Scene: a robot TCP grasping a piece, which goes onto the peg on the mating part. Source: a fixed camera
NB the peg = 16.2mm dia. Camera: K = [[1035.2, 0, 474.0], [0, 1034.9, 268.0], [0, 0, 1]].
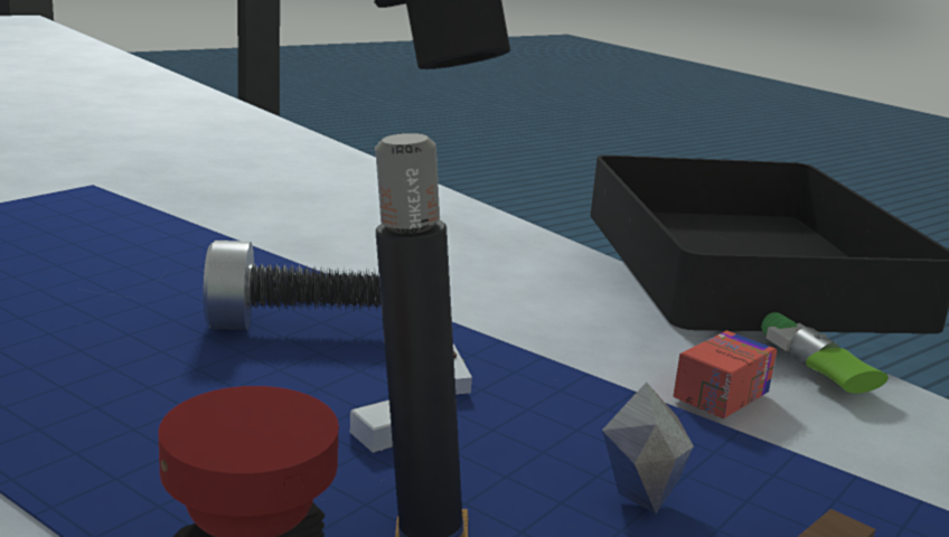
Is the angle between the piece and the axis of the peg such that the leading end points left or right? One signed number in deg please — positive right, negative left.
7

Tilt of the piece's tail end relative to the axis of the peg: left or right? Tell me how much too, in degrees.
7 deg left

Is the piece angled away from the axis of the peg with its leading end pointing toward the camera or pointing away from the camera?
Toward

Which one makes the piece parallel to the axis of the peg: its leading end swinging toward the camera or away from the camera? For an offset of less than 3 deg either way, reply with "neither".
Away

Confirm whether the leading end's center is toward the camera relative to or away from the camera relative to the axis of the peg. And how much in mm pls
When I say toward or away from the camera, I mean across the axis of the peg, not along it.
12.6 mm toward
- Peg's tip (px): [405, 138]
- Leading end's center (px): [464, 60]
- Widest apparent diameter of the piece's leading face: 94 px
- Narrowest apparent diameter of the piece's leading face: 10 px
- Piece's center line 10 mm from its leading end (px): [457, 19]
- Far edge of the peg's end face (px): [405, 133]
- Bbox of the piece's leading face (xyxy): [418, 49, 510, 69]
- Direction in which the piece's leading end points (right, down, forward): [0.18, 0.98, 0.09]
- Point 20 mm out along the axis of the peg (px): [399, 62]
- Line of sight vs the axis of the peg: 77 deg

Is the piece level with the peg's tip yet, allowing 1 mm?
No
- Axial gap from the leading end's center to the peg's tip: 21.9 mm
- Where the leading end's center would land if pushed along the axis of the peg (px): [468, 146]
